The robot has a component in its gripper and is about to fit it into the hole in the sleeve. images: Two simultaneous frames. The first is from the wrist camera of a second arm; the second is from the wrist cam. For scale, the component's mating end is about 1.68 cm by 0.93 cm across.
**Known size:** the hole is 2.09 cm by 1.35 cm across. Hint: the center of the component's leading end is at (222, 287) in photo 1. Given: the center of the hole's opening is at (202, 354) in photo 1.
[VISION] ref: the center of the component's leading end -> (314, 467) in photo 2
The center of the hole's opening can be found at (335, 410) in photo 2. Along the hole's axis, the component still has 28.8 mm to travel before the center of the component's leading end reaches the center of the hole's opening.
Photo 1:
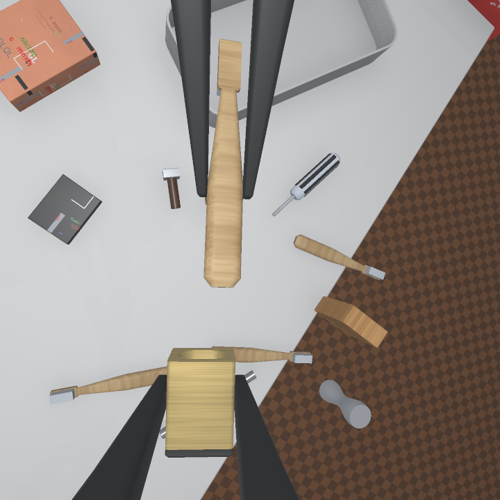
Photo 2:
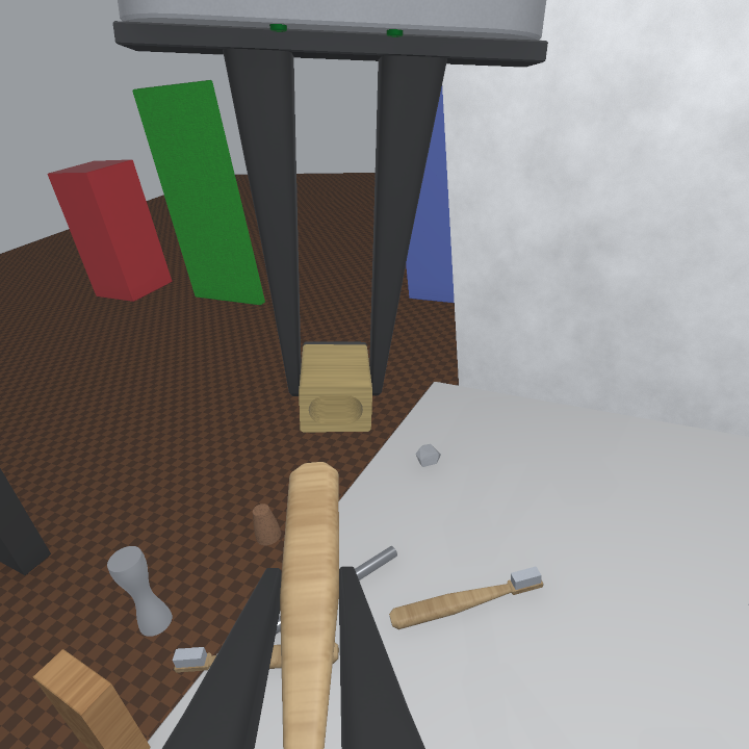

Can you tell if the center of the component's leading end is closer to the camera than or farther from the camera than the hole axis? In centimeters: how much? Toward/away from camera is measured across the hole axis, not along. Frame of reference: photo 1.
farther, 0.47 cm
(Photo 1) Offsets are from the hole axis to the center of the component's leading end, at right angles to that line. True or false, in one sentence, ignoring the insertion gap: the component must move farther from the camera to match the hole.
False, it must not move farther from the camera.
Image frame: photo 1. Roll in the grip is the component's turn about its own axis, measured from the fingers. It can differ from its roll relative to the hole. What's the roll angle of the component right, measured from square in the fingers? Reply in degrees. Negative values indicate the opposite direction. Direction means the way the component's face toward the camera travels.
8
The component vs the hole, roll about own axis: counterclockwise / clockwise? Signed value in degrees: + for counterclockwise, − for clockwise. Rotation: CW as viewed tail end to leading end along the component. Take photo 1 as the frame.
8
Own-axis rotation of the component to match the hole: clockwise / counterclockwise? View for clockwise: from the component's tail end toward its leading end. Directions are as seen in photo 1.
clockwise
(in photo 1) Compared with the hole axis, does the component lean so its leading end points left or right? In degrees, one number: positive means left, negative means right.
1
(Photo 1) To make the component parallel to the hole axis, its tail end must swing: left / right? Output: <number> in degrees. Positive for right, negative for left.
-1
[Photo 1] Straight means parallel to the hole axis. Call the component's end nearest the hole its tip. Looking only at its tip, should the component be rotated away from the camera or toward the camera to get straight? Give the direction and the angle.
Away from the camera, 9°
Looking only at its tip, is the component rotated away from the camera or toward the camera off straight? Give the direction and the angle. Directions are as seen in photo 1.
Toward the camera, 9°
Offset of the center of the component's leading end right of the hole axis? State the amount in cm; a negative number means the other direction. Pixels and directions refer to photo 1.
0.77
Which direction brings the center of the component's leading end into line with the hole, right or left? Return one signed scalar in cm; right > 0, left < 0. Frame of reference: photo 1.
-0.77
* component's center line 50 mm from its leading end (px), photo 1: (225, 179)
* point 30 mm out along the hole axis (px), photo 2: (336, 458)
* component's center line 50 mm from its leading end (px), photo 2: (309, 604)
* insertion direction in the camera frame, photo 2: [-0.07, -0.50, 0.87]
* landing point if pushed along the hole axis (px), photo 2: (316, 420)
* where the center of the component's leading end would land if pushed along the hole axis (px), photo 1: (220, 351)
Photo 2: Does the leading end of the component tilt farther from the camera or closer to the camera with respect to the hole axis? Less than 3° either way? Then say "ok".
closer
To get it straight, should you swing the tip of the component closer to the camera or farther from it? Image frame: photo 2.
farther
